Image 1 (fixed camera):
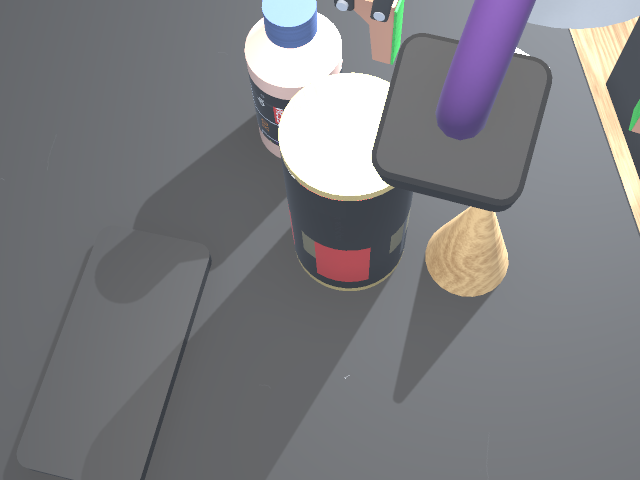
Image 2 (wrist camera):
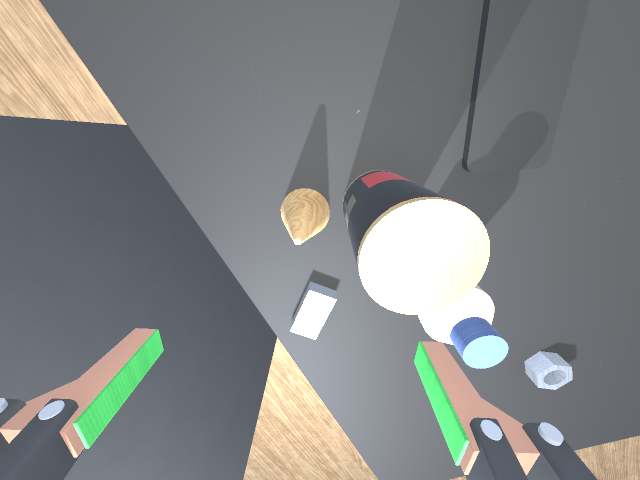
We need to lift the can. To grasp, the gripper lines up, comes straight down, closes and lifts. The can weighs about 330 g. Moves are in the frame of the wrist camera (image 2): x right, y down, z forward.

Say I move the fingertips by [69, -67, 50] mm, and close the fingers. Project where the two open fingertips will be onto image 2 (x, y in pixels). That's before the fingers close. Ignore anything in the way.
[333, 190] and [501, 198]

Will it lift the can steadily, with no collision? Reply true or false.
false

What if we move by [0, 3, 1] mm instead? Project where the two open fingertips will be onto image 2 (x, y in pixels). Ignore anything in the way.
[163, 347] and [415, 359]

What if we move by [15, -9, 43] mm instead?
[238, 292] and [412, 300]
